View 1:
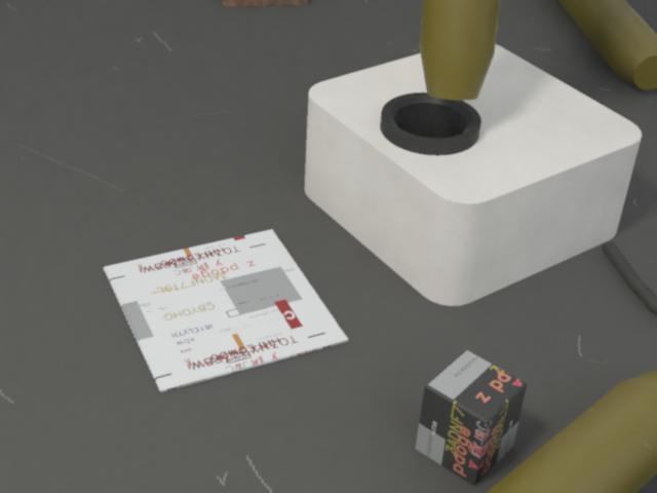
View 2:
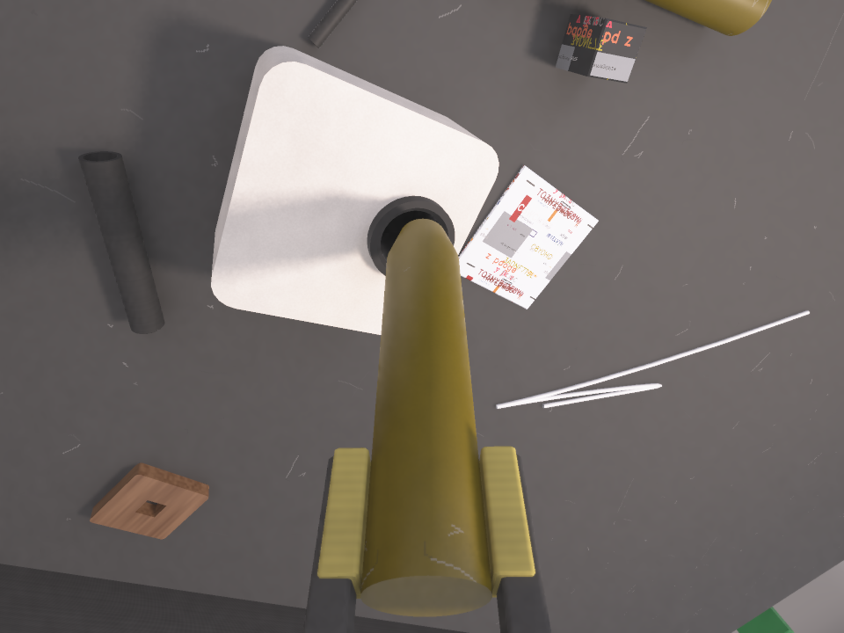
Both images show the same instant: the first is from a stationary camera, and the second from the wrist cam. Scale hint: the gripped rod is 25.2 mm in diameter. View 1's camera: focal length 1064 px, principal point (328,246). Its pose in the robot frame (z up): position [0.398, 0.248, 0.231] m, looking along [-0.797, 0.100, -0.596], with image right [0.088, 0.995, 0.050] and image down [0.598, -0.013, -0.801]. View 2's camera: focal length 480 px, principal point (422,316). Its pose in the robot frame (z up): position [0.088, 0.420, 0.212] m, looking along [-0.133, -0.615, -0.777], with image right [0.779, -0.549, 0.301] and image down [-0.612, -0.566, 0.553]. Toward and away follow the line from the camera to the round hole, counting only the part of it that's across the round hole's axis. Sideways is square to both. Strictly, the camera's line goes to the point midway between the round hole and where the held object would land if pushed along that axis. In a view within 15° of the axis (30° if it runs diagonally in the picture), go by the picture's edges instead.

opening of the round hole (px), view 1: (431,116)
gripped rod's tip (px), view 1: (452,95)
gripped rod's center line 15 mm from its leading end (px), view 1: (456,51)
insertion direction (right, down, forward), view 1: [-0.05, 0.80, 0.60]
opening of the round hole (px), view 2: (413,243)
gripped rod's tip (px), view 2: (422,238)
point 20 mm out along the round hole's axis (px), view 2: (429,267)
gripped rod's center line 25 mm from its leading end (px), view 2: (423,282)
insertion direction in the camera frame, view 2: [-0.30, -0.55, 0.78]
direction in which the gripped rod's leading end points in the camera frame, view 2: [-0.01, -0.69, 0.72]
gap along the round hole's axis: 10.6 mm
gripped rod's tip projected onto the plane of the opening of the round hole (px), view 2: (414,227)
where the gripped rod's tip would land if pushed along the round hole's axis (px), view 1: (448,122)

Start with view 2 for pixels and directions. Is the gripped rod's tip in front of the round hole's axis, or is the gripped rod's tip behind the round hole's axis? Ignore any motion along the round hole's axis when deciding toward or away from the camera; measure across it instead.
in front

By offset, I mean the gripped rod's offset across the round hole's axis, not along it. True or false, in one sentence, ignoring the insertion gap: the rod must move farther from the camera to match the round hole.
True, it must move farther from the camera.

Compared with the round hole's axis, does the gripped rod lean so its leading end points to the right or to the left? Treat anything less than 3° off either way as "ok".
right

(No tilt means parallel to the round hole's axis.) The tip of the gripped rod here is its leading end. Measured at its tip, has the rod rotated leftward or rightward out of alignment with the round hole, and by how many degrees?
Rightward, 19°
